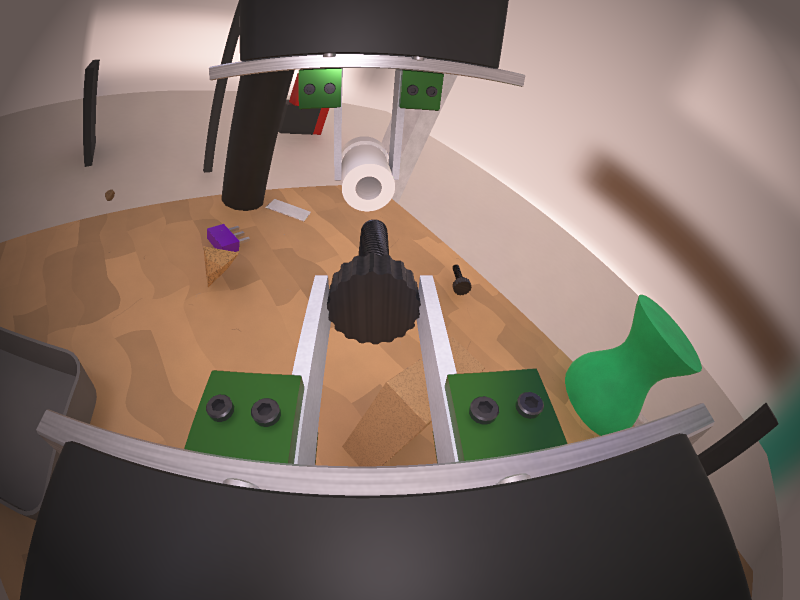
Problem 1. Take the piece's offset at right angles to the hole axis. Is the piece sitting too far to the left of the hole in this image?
Yes
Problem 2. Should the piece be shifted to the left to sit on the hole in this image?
No
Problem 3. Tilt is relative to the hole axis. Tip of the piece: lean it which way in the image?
Left
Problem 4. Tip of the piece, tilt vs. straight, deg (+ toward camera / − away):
-8°
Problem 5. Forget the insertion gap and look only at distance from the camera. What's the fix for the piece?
Move it toward the camera.
